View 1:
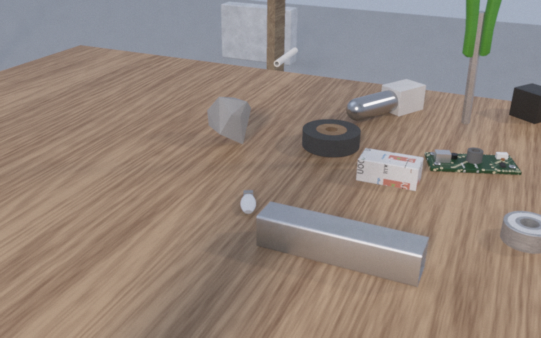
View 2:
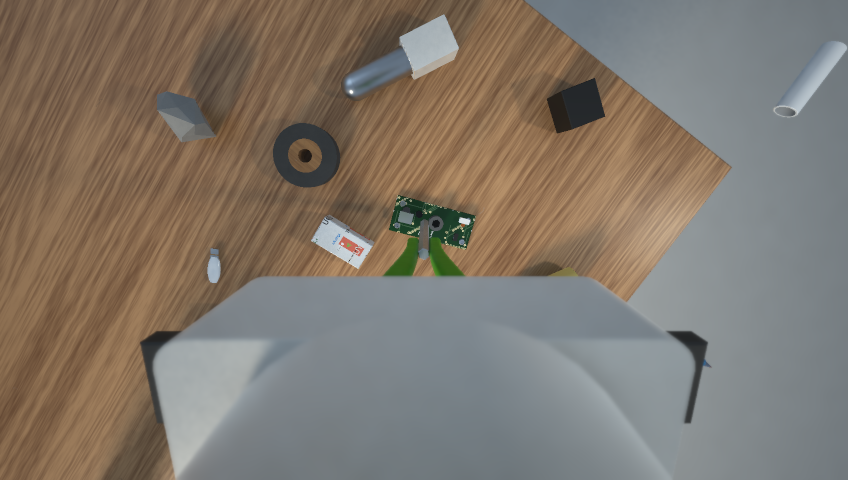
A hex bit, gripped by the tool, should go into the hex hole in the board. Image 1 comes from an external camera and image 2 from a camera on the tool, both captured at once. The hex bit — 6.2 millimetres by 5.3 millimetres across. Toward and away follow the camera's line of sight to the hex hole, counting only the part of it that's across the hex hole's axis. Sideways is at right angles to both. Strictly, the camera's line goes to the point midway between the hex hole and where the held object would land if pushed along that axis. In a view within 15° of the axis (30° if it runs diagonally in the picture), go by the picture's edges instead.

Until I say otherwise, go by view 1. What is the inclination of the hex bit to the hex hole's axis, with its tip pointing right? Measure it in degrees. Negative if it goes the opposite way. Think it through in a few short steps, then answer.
Tip at (465, 123)
50 mm back along its center line: (474, 56)
If it were straight, that would be at (476, 55)
The difference has a component of 1.6 px left
At about 1.53 px/mm, that's 1.6 / 1.53 = 1.0 mm
Its rear end leans asin(1.0 / 50) = 1° that way, so its tip points right
Final answer: 1
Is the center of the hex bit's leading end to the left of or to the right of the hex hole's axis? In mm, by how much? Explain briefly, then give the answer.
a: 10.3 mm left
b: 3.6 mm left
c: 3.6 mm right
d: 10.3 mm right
Tip at (465, 123), hex hole at (475, 150)
Gap along the axis ≈ 20.8 mm
Pushed straight in, it lands at (461, 149)
Its miss has a component of 14.6 px left
Scale that way ≈ 1.42 px/mm
Offset = 14.6 / 1.42 = 10.3 mm
Final answer: a
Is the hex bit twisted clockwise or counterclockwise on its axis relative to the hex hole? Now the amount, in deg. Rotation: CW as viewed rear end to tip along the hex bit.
Can't tell exactly from this view: probably between 20 deg counterclockwise and 49 deg counterclockwise. I'd look again from closer, or from another side.
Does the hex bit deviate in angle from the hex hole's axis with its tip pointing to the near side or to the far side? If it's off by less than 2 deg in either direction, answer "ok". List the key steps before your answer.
If it were straight, the hex bit would be seen about 70° from end-on
It's seen about 66° from end-on
Its rear end leans 70 - 66 = 4° to the near side, so its tip points to the far side
Final answer: Far side
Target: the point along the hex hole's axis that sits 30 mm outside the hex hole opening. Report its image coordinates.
(482, 112)
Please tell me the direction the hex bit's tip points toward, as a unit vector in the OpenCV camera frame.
[0.04, 0.87, 0.49]
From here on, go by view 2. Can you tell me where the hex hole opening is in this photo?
(436, 223)
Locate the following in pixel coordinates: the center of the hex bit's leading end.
(424, 223)
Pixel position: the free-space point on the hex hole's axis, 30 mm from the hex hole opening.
(439, 229)
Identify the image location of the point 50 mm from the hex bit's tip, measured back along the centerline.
(424, 239)
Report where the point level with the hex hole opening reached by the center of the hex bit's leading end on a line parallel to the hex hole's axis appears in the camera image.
(423, 219)
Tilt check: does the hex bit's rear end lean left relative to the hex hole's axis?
Yes
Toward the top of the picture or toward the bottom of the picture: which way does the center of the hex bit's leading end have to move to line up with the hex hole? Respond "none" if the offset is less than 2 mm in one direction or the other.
Down
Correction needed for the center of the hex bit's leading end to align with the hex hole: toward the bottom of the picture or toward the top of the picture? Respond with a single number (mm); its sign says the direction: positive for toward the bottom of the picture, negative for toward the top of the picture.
3.4
